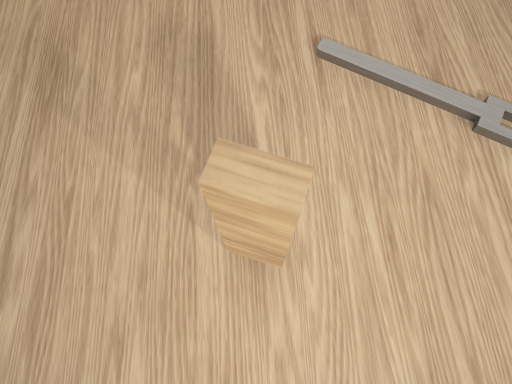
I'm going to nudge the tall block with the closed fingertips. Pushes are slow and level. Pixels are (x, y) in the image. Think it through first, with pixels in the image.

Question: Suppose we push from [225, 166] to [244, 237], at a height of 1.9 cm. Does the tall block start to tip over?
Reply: Center of mass: [258, 220]
The push is 1.9 cm up, and the edge of the base is 1.3 cm past the center of mass.
Tipping takes table friction over about 0.7, and most tables have less.
Answer: No
